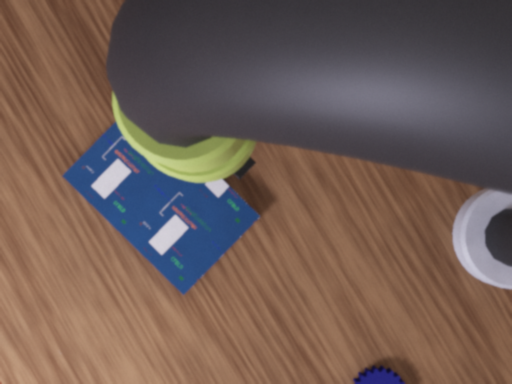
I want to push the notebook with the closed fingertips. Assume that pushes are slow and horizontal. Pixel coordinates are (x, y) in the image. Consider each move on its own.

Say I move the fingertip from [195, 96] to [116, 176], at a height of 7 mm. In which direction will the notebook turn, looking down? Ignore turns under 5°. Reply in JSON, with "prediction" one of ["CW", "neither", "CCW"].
{"prediction": "CCW"}

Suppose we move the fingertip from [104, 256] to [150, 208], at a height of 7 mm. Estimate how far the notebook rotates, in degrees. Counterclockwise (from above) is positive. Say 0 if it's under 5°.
0

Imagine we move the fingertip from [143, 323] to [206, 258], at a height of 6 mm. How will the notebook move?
It slides, and turns counterclockwise by about 20° (seen from above).

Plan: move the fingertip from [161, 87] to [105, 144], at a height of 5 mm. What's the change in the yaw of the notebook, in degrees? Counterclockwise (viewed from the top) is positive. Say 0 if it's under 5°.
25

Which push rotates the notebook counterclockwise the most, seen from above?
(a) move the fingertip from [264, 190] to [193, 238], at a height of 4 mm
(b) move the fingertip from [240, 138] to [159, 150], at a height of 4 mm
(b)

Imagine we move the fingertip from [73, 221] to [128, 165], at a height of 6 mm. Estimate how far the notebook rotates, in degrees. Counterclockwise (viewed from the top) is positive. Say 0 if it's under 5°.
-24

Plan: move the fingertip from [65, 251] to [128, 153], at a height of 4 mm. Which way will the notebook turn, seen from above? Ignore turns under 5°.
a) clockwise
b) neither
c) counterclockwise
a

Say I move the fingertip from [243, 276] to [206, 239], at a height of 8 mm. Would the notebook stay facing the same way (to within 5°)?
Yes.

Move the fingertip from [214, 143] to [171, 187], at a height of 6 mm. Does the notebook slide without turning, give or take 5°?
Yes

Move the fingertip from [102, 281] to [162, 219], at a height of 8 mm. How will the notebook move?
It slides, and turns counterclockwise by about 10° (seen from above).
